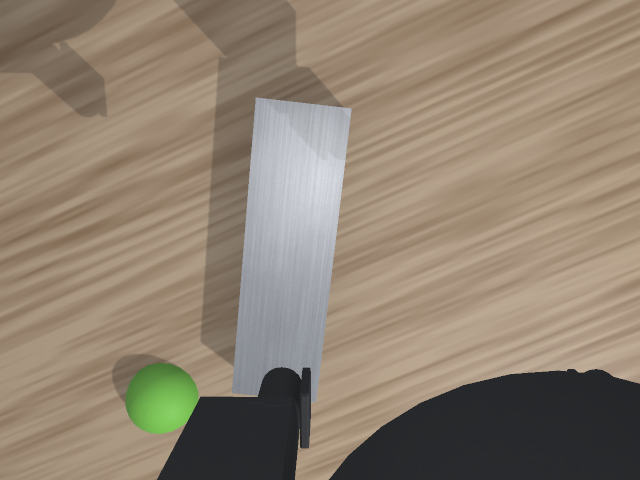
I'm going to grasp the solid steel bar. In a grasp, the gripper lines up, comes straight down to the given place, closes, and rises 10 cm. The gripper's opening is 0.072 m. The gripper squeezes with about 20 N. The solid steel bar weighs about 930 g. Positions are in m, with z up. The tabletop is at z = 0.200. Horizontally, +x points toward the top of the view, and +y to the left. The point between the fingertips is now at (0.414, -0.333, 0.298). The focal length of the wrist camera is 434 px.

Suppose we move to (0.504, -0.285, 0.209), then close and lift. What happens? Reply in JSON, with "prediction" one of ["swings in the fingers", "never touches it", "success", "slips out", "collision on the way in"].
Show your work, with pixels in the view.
Open fingertips: (211, 104) and (370, 104)
Their height above the table: 0.009 m
Way in: clear.
The fingers overlap it by 0.012 m from their tips.
Width at the pads: 0.040 m
Once gripped, the pads press on it head-on.
Weight: about 930 g
Center of mass: (289, 254), 0.067 m horizontally from the middle of where it's gripped
That's more twist than the pads can resist.
Answer: {"prediction": "swings in the fingers"}

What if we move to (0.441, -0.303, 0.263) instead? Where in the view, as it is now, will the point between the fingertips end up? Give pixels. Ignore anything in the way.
(330, 268)

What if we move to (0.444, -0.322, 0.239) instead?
(375, 246)
